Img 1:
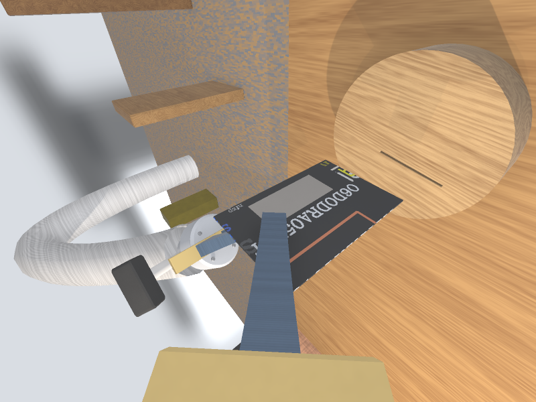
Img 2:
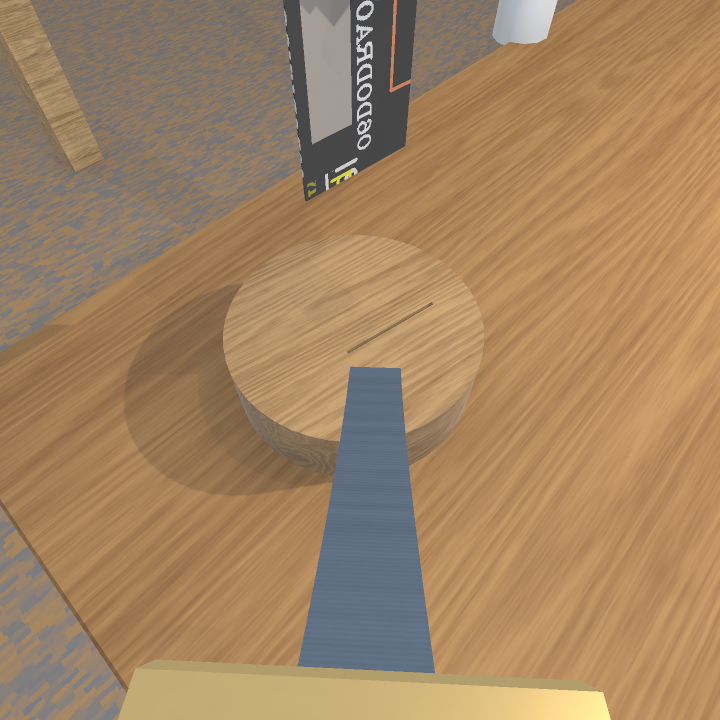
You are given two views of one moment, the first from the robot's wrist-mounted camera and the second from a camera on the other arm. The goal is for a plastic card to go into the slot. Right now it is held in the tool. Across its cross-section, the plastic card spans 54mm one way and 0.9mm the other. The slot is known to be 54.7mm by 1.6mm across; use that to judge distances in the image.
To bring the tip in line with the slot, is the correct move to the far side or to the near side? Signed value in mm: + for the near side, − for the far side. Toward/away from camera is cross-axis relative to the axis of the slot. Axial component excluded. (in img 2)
16.8

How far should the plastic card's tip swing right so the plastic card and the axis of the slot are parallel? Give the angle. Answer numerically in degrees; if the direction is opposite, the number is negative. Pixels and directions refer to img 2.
0

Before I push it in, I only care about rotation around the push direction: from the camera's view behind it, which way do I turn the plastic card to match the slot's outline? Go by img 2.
Clockwise
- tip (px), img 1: (360, 178)
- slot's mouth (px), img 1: (408, 167)
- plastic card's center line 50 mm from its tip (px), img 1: (302, 214)
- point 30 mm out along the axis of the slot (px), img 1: (389, 181)
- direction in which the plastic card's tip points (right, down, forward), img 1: [0.77, -0.42, 0.48]
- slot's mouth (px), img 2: (391, 326)
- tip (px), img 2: (357, 172)
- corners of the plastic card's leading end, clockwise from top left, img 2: (307, 199), (401, 146), (403, 147), (309, 200)
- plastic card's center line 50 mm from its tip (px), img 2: (356, 37)
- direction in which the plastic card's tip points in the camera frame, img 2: [0.00, 0.57, 0.82]
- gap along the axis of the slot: 78.3 mm
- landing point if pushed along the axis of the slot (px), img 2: (358, 300)
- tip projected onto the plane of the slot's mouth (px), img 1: (420, 140)

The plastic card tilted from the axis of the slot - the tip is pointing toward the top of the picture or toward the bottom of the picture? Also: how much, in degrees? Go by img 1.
0°
